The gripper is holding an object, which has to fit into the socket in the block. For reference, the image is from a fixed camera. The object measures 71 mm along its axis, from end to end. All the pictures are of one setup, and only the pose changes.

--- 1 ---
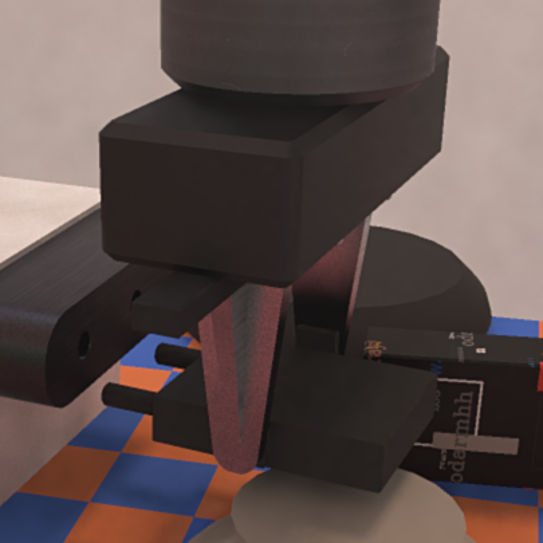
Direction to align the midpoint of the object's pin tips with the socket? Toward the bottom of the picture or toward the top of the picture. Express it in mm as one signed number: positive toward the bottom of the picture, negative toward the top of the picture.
-11
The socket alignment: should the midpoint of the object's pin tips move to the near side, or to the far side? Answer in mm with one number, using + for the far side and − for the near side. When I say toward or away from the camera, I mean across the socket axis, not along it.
-16
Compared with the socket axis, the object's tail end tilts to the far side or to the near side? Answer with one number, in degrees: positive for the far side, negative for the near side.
-2.5
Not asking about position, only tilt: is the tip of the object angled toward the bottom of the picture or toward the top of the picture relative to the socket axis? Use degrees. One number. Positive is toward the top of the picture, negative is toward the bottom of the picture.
1.1
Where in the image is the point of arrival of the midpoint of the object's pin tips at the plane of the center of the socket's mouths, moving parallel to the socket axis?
(129, 371)
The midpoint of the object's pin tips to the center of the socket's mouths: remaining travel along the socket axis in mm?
1 mm

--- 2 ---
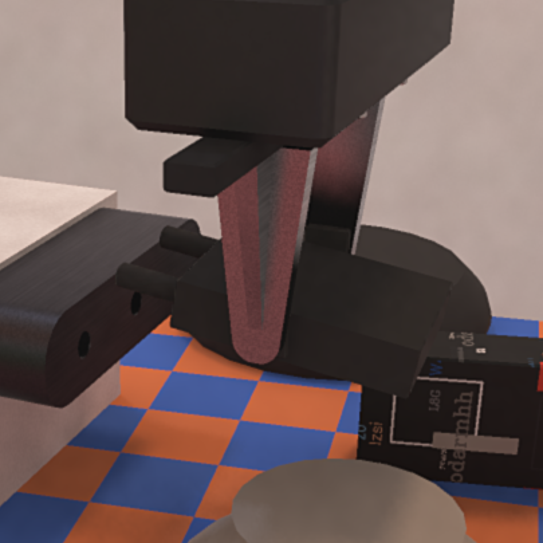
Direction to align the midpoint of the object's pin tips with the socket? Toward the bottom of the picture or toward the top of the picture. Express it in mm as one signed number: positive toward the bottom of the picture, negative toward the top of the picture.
17
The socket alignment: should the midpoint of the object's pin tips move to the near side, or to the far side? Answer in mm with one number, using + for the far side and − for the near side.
-5
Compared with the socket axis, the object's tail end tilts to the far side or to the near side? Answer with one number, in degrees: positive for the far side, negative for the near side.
6.3
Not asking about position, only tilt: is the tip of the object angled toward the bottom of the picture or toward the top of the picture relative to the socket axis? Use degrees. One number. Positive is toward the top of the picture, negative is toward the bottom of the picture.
7.3
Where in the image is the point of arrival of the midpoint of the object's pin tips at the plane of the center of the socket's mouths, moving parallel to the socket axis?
(130, 252)
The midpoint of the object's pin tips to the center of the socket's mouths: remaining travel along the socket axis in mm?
3 mm
